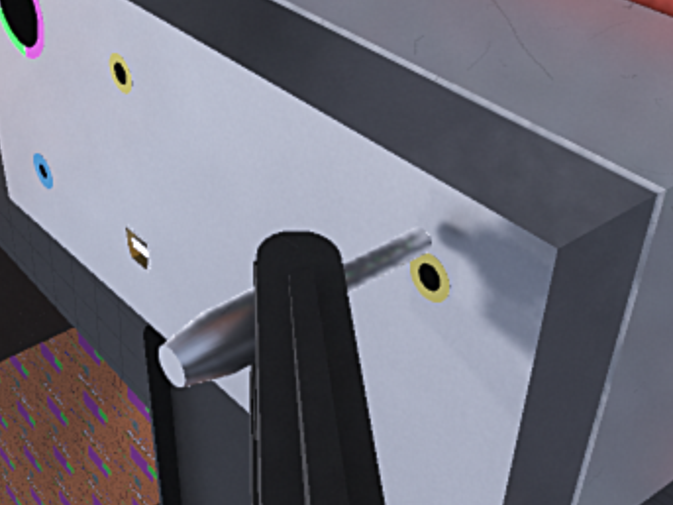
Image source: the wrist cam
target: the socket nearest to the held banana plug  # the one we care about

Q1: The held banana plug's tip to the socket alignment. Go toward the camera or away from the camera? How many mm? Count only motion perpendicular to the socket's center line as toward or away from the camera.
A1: Away, 6.8 mm
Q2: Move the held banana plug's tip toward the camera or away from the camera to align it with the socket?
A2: Away
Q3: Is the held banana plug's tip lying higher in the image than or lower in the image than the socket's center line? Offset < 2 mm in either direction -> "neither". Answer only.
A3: Higher
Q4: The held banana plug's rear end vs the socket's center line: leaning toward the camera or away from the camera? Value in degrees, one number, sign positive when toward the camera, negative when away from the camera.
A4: 0
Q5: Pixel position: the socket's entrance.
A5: (429, 277)
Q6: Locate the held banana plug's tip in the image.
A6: (424, 238)
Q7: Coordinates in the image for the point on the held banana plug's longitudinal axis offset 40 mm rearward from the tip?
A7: (194, 355)
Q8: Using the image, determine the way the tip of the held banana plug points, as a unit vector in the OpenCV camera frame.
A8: [0.81, -0.41, 0.42]
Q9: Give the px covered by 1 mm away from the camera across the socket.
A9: 4.2
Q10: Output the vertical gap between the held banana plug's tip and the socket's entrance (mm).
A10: 2.9 mm
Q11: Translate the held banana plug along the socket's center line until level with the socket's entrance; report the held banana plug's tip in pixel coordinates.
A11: (438, 231)
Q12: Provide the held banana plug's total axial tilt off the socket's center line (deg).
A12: 0 degrees
